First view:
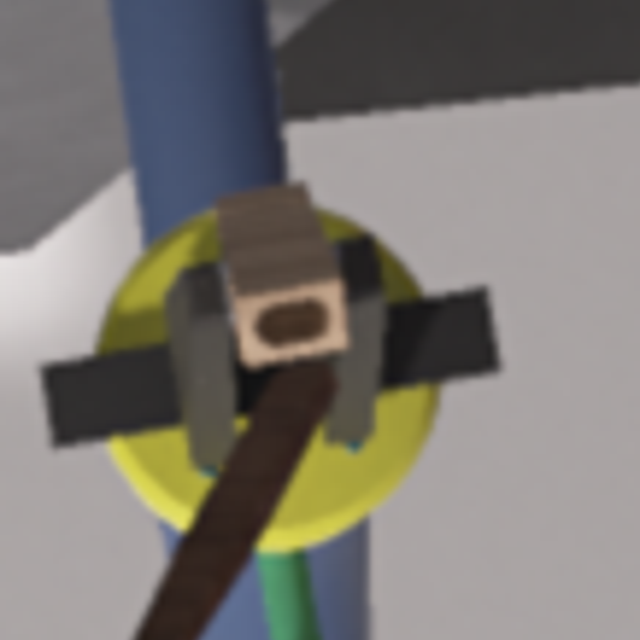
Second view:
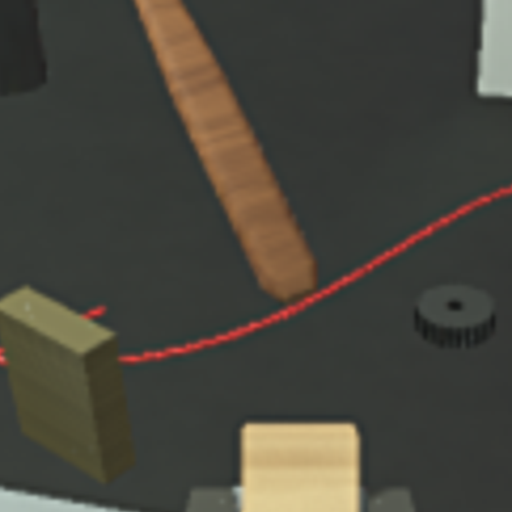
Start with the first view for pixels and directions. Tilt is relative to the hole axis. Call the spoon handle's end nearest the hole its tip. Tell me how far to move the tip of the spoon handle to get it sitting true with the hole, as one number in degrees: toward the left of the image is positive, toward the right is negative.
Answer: 23°
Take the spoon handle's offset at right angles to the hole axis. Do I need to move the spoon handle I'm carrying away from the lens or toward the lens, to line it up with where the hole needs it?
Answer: I need to move it away from the lens.
